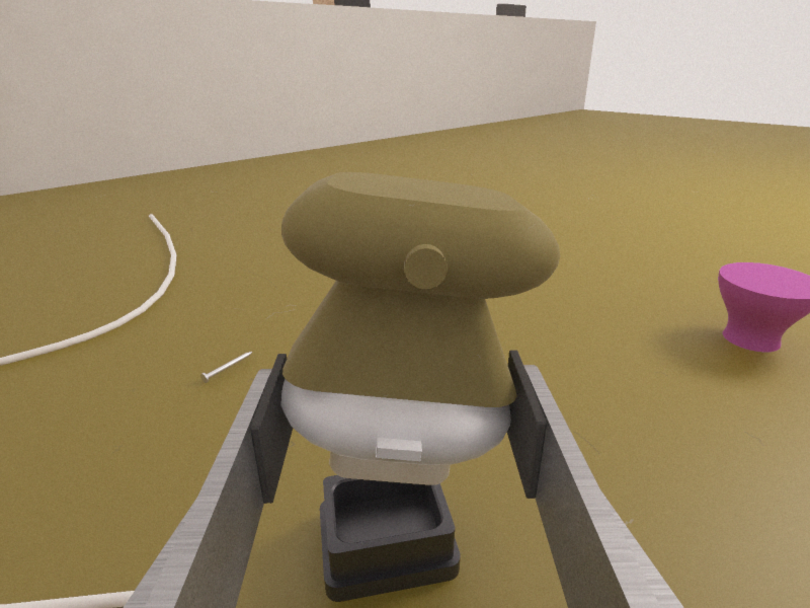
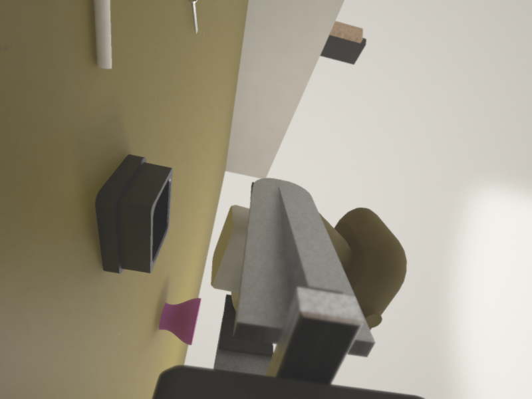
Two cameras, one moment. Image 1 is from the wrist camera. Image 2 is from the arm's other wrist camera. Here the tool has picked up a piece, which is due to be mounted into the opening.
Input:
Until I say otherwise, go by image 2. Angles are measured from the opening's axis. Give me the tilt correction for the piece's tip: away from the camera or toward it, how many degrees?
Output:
Away from the camera, 9°
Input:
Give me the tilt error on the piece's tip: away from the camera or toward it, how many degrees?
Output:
Toward the camera, 9°
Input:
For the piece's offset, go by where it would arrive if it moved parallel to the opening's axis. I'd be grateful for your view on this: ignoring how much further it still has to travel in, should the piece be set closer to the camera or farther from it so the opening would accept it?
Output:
farther
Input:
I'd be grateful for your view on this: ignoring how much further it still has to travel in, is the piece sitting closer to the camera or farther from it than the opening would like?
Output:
closer
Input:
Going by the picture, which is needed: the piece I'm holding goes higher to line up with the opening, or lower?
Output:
higher
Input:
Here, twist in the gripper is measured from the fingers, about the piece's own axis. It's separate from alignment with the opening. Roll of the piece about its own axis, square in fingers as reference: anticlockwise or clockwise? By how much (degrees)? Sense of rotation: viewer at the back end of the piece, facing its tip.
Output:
0°
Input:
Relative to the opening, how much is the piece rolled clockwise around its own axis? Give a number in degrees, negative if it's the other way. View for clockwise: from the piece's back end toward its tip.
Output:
10
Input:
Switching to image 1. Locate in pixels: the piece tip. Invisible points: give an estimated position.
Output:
(389, 454)
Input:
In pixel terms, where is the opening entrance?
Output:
(385, 502)
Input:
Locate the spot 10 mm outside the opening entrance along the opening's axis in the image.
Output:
(384, 478)
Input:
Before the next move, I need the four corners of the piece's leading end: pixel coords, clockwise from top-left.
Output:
(338, 425), (439, 434), (446, 486), (330, 476)
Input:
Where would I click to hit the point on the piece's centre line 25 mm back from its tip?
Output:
(400, 372)
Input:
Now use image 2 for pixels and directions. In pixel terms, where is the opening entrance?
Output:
(161, 220)
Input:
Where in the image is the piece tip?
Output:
(221, 244)
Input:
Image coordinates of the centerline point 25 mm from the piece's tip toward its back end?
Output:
(277, 257)
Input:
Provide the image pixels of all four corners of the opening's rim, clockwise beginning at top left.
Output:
(171, 175), (167, 228), (152, 265), (153, 209)
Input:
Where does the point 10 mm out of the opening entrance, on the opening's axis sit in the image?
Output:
(185, 224)
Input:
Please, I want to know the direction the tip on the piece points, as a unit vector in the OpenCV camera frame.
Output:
[-0.93, -0.26, -0.26]
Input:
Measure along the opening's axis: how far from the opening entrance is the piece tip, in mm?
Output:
26.4 mm
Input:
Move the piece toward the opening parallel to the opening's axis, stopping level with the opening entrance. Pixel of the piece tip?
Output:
(156, 233)
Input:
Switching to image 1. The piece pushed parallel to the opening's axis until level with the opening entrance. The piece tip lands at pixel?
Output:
(390, 522)
